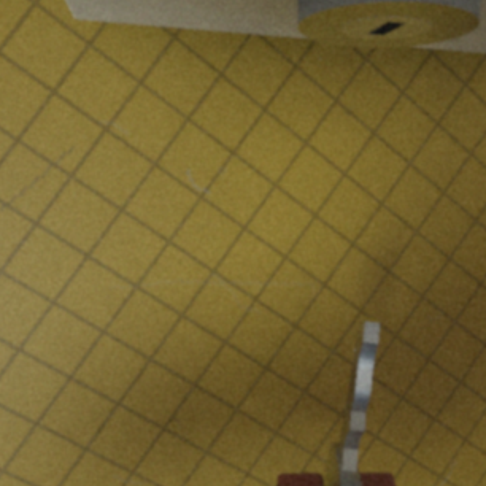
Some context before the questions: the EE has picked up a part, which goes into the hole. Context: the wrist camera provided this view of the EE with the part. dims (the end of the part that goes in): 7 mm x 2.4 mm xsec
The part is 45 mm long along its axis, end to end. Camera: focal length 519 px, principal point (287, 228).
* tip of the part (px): (371, 320)
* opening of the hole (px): (385, 28)
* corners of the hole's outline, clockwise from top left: (366, 33), (388, 21), (406, 22), (383, 35)
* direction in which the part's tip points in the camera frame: [0.13, -0.97, -0.19]
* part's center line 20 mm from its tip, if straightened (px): (366, 437)
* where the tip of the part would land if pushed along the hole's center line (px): (383, 30)
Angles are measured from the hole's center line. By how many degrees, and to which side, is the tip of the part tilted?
7° to the right
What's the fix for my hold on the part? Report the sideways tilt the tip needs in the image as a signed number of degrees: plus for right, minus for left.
-7°
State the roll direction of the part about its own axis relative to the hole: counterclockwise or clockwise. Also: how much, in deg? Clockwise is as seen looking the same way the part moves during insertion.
14° counterclockwise
